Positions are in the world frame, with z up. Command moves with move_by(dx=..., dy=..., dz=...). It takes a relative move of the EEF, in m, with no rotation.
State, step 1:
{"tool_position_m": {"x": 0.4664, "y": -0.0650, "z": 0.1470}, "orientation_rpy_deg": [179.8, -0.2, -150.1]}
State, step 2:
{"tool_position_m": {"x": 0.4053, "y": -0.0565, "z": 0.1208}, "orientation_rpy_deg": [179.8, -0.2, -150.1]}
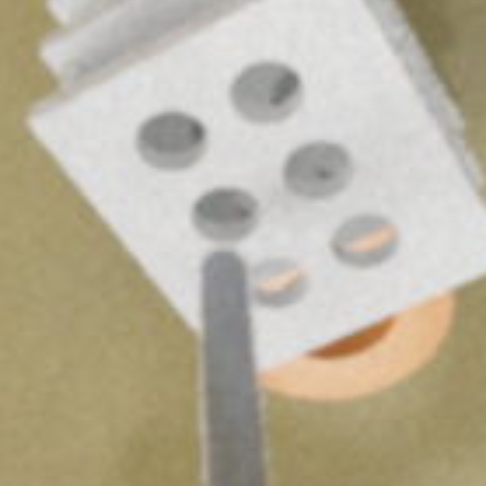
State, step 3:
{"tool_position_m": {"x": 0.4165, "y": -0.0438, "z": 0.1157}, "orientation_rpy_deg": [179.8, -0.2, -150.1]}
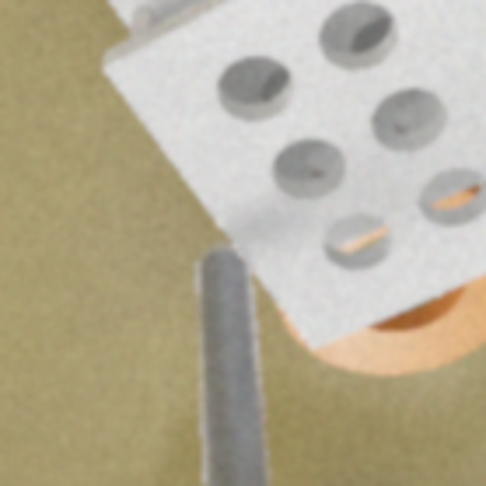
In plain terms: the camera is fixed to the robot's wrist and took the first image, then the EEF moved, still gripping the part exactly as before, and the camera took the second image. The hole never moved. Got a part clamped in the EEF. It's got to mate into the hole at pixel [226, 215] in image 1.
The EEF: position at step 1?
{"x": 0.4664, "y": -0.0650, "z": 0.1470}
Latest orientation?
[179.8, -0.2, -150.1]
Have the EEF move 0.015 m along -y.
move_by(dx=0.0000, dy=-0.0150, dz=0.0000)
